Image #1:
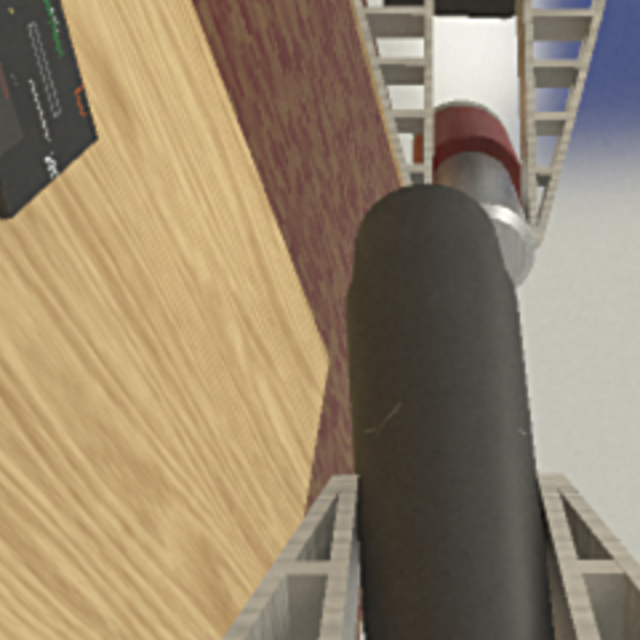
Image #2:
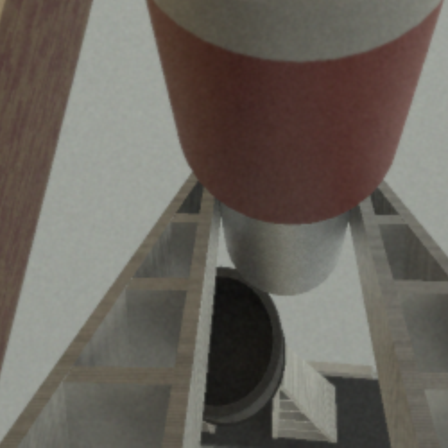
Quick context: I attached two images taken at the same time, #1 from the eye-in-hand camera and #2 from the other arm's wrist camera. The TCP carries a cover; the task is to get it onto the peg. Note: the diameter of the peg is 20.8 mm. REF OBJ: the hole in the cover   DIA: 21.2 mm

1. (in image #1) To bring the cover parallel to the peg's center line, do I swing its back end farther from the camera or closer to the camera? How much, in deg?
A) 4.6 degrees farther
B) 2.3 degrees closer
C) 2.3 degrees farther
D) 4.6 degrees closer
D
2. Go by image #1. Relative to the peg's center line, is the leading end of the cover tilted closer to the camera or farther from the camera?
closer
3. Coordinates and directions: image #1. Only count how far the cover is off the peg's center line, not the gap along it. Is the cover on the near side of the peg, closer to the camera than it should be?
Yes
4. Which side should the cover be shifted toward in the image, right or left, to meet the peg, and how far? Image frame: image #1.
Right, 11 mm
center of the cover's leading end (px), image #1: [426, 249]
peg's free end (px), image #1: [484, 256]
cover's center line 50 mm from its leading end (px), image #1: [441, 432]
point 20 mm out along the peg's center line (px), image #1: [494, 297]
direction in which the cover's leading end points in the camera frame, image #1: [0.01, -0.32, 0.95]
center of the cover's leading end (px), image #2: [218, 337]
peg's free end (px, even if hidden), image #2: [283, 233]
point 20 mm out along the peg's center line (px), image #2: [282, 268]
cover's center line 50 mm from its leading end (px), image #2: [235, 364]
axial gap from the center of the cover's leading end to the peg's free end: 2.5 cm
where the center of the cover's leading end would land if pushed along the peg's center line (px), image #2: [209, 302]
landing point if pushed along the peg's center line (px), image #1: [423, 203]
